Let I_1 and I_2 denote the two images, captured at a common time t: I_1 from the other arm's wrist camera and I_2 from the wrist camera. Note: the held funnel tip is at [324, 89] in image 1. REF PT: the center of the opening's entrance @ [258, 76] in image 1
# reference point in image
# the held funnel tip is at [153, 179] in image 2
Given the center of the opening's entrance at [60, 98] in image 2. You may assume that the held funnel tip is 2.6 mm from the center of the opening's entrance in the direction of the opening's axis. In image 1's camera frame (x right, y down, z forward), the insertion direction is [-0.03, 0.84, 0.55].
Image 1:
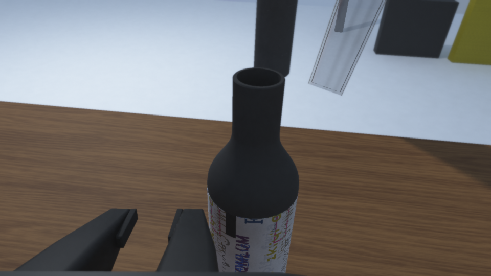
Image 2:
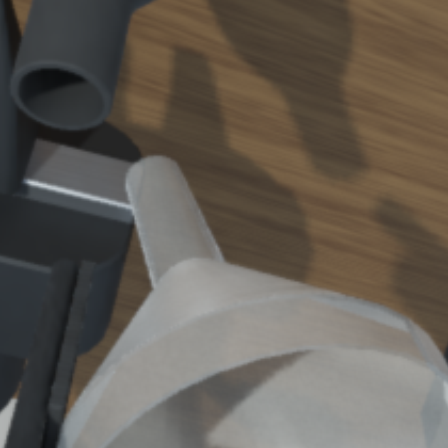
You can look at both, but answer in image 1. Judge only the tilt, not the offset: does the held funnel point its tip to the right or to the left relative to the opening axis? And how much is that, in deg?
left, 14°
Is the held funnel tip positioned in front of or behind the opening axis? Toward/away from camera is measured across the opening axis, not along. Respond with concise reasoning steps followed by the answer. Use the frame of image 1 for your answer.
Image 1: tip at [324, 89], opening at [258, 76]
Image 2: tip at [153, 179], opening at [60, 98]
Let g be the gap along the axis, d the offset away from image 1's camera, and s the offset to the right in image 1
s ≈ 21.6 mm
In image 1 it looks -2.8 mm out along the axis: 0.92 g + 0.39 d - 0.04 s = -2.8
In image 2 it looks 10.2 mm out along the axis: 0.78 g - 0.62 d + 0.06 s = 10.2
Solving: g = 2.6 mm, d = -11.1 mm
Answer: in front
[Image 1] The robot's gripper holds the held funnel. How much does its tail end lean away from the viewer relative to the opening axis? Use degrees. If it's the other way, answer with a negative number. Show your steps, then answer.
If it were straight, the held funnel would be seen about 66° from end-on
It's seen about 90° from end-on
Its tail end leans 90 - 66 = 24° away from the viewer, so its tip points toward the viewer
Answer: 24
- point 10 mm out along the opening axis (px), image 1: [260, 48]
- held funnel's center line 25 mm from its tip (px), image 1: [357, 8]
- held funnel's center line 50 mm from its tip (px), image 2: [220, 359]
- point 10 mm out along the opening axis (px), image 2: [50, 141]
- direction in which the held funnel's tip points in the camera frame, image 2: [-0.29, -0.68, 0.67]
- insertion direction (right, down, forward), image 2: [0.09, -0.87, 0.49]
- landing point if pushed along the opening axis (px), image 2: [155, 168]
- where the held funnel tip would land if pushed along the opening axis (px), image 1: [323, 97]
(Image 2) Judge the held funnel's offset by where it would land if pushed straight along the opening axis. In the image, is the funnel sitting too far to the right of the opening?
Yes
